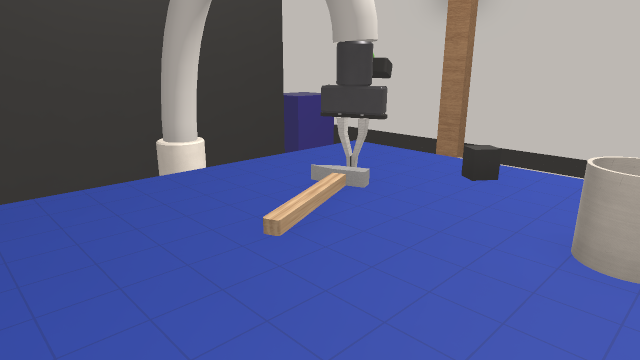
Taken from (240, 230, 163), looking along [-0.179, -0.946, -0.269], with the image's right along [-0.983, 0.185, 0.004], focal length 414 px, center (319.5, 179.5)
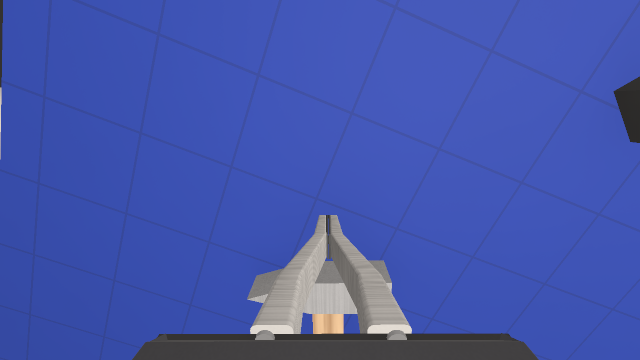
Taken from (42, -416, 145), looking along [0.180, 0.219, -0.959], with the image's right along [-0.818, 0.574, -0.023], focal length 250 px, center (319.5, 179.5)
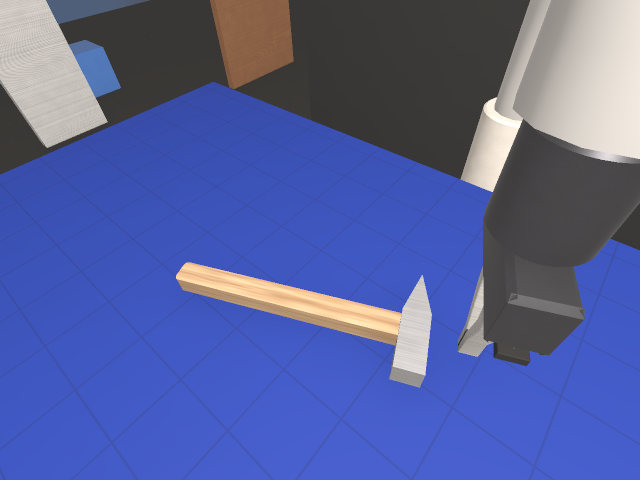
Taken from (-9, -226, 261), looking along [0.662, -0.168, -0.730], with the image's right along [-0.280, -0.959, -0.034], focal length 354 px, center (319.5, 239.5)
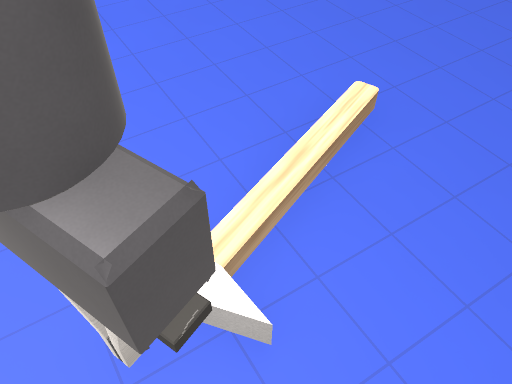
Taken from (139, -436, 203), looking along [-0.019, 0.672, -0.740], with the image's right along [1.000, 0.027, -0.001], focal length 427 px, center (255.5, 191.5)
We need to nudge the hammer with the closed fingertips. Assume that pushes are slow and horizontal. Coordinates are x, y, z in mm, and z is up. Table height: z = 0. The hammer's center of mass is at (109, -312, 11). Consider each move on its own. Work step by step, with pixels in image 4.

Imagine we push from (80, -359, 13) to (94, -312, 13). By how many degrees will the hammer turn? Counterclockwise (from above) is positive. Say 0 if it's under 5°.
Center of mass: (206, 261)
Path: (130, 346) to (178, 258)
Looking along the push, its line passes 14 mm left of the center of mass.
Pushing on the left turns it clockwise.
Answer: -7

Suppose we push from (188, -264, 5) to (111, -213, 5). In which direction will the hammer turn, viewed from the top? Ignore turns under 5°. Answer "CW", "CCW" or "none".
Center of mass: (206, 261)
Path: (343, 202) to (225, 144)
Looking along the push, its line passes 83 mm right of the center of mass.
Pushing on the right turns it counterclockwise.
Answer: CCW

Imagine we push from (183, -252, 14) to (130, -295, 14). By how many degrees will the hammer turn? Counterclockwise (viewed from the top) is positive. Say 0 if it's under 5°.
Center of mass: (206, 261)
Path: (335, 178) to (248, 232)
The line of the push goes through the center of mass.
The fingertip meets that side 73° from head-on, so it slides along it, and the force ends up right of the center of mass.
That turns it counterclockwise.
Answer: 12

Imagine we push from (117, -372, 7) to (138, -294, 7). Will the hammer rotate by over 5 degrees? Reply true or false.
Center of mass: (206, 261)
Path: (212, 382) to (261, 239)
Looking along the push, its line passes 23 mm right of the center of mass.
Pushing on the right turns it counterclockwise.
Answer: true
